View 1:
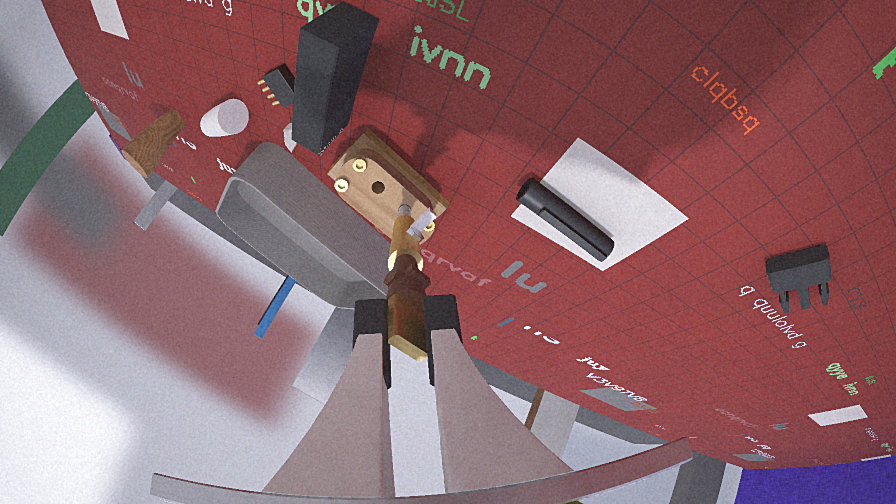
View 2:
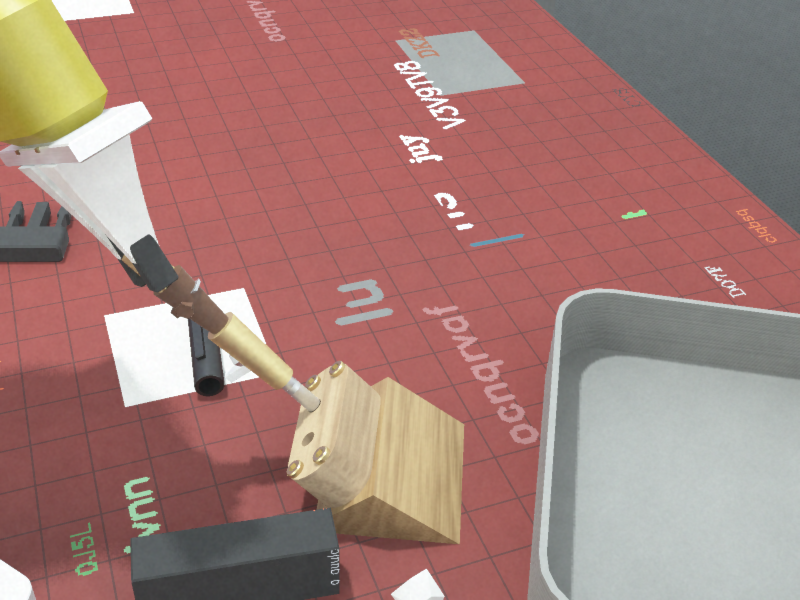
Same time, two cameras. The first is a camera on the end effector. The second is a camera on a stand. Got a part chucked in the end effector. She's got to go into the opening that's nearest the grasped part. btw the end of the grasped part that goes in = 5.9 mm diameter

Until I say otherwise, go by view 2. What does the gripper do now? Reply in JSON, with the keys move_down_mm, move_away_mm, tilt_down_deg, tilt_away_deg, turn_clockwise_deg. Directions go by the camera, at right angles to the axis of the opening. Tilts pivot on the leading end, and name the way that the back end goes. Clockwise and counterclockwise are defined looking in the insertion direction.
{"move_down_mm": 0.0, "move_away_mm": 0.0, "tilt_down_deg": 0, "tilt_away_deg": 0, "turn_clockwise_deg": 0}
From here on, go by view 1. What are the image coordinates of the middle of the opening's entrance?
(404, 210)
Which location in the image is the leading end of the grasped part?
(404, 210)
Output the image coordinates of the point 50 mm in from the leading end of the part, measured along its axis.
(405, 265)
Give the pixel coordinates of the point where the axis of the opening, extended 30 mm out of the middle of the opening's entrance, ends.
(405, 239)
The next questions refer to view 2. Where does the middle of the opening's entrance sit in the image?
(314, 405)
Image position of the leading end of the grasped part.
(314, 405)
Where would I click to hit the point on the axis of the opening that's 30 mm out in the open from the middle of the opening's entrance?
(258, 357)
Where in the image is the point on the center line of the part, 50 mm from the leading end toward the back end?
(218, 323)
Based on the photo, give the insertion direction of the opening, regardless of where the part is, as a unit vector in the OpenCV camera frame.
[0.64, 0.62, 0.45]
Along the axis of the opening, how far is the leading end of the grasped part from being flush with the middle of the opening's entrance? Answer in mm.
0 mm
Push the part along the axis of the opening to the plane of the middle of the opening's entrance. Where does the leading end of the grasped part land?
(314, 405)
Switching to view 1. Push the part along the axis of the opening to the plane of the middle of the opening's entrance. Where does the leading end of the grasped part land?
(404, 210)
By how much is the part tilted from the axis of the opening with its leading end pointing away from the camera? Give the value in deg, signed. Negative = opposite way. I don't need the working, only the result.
0.0
